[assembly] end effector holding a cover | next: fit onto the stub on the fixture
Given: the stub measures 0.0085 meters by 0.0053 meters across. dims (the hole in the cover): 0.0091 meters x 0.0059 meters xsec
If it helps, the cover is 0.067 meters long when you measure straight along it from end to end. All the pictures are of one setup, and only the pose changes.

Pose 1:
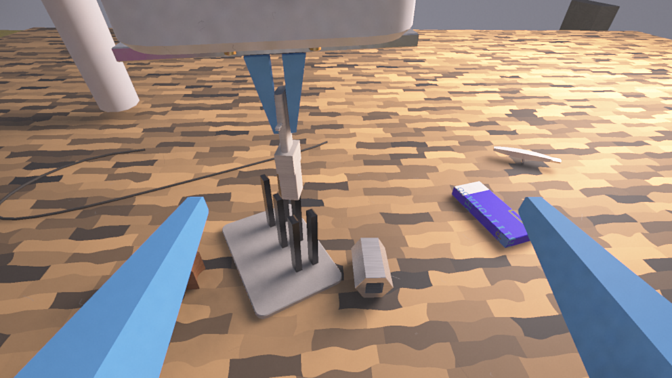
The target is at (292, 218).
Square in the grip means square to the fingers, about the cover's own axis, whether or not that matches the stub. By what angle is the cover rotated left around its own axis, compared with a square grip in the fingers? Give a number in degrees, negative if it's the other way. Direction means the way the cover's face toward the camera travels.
15
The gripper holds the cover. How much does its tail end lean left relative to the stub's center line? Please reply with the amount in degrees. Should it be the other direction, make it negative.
2
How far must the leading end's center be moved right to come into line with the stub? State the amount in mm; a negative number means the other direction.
-1.3
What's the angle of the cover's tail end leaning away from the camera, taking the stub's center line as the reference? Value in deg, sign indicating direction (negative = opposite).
0
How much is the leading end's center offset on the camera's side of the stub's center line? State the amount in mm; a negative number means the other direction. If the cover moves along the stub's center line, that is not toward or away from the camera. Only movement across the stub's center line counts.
4.1

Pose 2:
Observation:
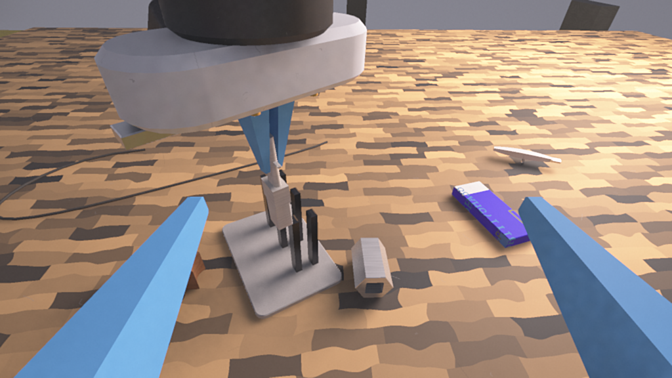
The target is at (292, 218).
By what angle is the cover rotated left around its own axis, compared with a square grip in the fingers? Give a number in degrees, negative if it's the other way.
11
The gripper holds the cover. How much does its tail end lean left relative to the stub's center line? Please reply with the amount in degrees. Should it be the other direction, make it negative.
3
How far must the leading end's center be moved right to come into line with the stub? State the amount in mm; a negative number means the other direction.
7.8
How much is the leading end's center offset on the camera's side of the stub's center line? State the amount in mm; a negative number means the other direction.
2.8

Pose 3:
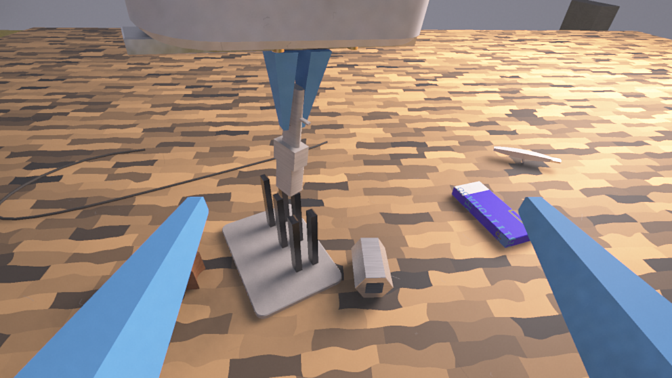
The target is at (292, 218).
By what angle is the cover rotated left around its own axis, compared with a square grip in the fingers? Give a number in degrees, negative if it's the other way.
-18
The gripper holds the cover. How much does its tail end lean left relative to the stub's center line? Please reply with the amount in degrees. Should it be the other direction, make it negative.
-6
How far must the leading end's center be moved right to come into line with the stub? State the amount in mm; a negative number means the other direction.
0.9
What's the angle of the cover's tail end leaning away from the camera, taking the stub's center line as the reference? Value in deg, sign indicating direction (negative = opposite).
-3
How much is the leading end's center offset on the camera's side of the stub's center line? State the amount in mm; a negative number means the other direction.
2.9

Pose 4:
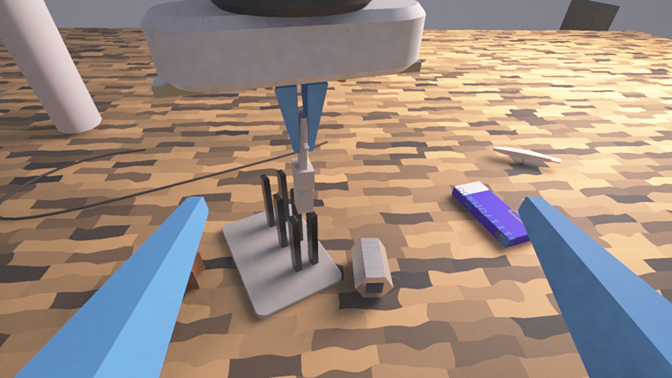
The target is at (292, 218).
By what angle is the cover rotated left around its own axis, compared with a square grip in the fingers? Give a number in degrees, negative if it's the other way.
0
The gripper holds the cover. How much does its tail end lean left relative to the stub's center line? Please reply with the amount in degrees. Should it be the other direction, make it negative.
-2
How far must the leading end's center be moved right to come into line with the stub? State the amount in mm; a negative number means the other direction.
-7.9
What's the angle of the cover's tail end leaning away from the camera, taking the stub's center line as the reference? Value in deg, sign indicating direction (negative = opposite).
1
